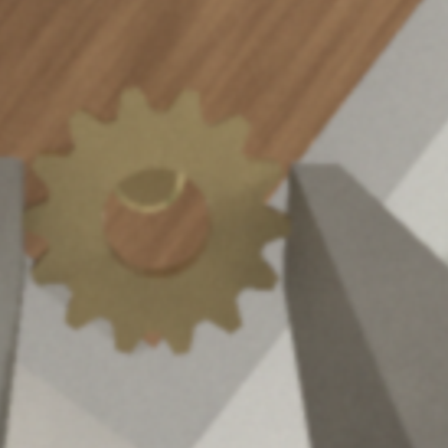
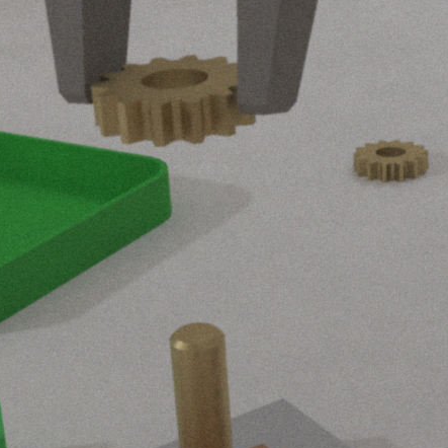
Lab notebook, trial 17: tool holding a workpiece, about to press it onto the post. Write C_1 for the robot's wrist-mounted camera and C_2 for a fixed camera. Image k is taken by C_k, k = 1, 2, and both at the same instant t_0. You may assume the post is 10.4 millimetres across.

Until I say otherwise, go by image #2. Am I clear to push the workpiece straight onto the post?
Yes. It's lined up and straight, so push it straight on.
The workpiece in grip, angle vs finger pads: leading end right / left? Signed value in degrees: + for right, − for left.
0
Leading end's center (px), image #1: (155, 216)
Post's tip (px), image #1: (147, 176)
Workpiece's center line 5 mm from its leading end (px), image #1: (156, 221)
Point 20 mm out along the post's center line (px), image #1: (150, 192)
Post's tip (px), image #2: (196, 332)
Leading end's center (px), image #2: (178, 117)
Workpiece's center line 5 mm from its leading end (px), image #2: (175, 90)
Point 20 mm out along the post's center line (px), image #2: (188, 234)
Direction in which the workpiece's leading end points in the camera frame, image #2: [0.07, 0.92, 0.38]
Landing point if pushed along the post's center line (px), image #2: (195, 332)
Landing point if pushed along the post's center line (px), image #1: (148, 176)
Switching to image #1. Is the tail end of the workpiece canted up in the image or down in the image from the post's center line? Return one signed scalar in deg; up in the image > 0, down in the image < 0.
+1
